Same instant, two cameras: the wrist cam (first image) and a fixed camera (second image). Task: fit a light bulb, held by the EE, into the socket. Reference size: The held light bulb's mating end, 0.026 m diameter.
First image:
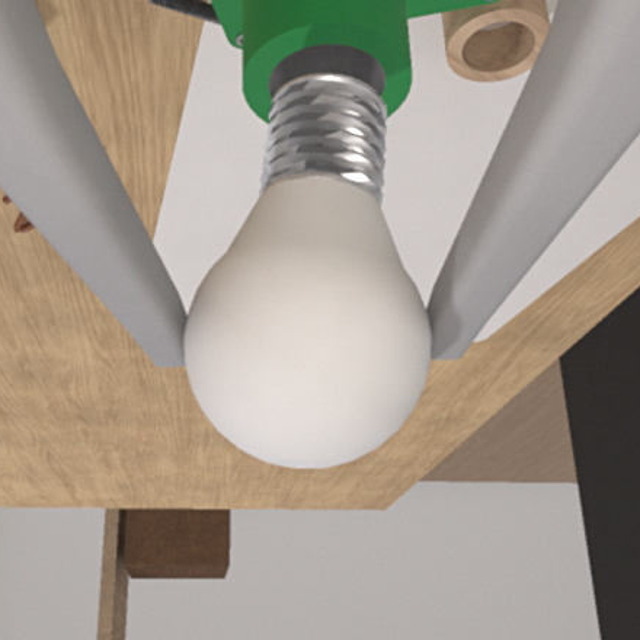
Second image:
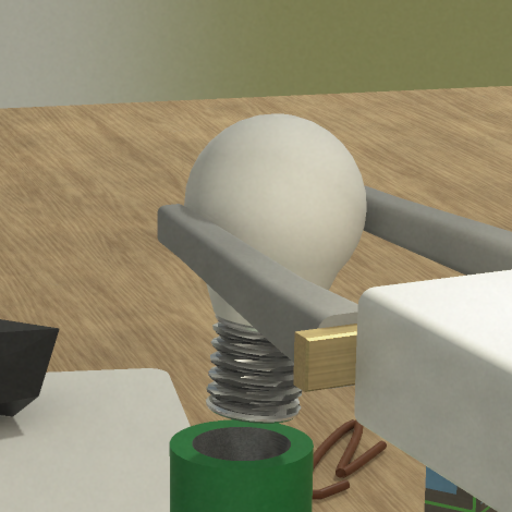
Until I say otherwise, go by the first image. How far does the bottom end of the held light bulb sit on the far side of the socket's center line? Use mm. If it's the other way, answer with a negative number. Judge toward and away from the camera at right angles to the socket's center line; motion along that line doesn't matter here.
-6

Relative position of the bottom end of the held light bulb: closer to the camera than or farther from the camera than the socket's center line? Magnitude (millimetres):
6 mm closer

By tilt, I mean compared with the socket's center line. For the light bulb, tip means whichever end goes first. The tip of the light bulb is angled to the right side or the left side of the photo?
It is angled to the right side.

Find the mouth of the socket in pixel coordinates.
(326, 85)

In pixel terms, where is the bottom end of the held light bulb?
(328, 110)

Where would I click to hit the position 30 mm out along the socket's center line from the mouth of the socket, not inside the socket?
(331, 198)

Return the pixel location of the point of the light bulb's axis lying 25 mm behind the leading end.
(319, 209)

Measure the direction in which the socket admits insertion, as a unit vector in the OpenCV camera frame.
[-0.01, -0.93, 0.38]

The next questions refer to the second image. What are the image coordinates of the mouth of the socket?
(241, 443)

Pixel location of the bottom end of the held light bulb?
(252, 410)

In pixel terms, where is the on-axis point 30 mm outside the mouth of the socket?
(242, 337)

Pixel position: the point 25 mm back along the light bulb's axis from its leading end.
(262, 319)

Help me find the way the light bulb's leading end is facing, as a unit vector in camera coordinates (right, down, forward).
[-0.12, 0.95, 0.28]

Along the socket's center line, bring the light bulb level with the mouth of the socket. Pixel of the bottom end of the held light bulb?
(251, 450)

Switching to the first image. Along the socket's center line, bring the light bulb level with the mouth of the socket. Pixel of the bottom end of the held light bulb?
(326, 67)

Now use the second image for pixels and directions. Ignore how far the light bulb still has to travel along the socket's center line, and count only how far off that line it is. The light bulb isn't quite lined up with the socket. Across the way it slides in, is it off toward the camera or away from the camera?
toward

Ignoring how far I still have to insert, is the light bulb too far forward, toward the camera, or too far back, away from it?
It's too far forward.

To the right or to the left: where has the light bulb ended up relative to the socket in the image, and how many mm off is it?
To the right, 3 mm

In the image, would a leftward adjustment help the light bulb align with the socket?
Yes
